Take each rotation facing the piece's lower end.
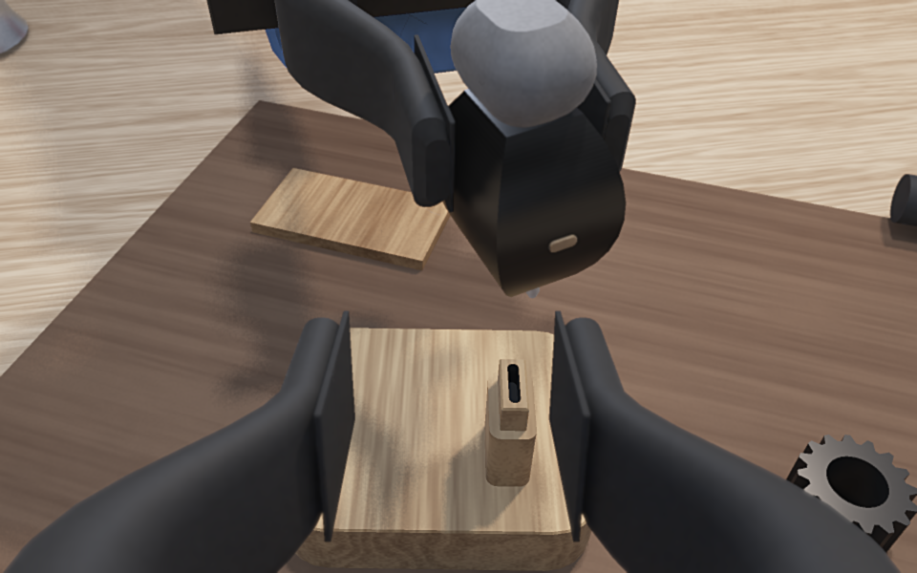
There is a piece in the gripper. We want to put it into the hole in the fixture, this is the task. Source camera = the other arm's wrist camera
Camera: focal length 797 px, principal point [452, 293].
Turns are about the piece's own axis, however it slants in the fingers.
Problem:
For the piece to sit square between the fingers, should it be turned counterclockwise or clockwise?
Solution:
Counterclockwise
